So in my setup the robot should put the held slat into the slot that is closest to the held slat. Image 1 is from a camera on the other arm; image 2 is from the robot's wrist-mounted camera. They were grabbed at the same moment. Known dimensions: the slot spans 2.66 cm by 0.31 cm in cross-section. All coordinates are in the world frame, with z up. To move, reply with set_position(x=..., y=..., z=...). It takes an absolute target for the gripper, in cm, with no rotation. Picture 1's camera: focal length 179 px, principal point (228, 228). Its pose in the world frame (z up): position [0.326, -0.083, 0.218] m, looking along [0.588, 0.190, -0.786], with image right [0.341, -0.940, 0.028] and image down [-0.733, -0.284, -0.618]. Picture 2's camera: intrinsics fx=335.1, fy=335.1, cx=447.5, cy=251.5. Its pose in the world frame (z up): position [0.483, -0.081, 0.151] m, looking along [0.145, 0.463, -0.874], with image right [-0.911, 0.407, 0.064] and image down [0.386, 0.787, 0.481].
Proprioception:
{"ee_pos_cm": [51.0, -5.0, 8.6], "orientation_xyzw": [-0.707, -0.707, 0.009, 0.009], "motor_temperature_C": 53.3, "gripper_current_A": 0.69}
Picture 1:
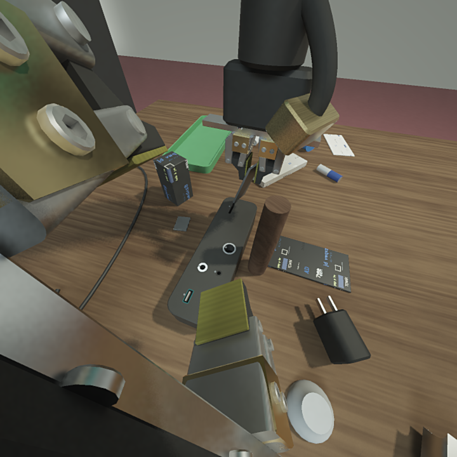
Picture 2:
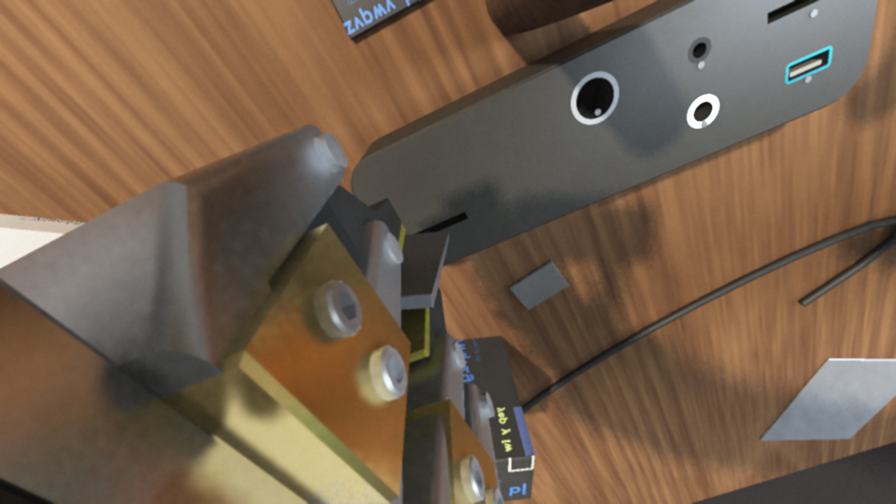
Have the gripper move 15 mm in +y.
set_position(x=51.0, y=-3.5, z=8.6)
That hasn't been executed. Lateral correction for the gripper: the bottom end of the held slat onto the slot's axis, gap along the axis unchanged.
set_position(x=50.4, y=-4.3, z=8.6)
